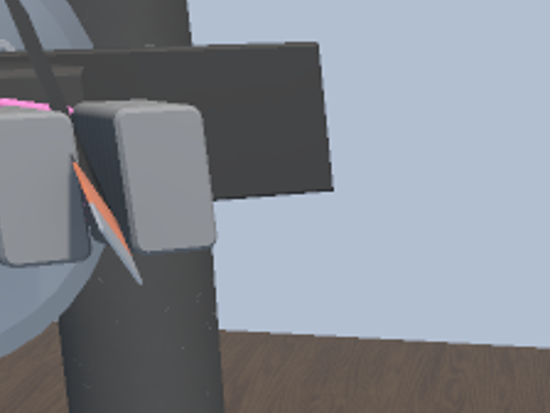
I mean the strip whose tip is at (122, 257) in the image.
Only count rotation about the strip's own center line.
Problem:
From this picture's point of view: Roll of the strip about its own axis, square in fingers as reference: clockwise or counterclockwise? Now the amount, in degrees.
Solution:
Counterclockwise, 32°
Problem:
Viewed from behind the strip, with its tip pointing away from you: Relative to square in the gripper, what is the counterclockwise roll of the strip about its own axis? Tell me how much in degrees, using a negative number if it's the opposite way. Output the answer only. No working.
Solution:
-32
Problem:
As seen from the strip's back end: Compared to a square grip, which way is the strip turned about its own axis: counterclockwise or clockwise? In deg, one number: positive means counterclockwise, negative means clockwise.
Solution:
-32
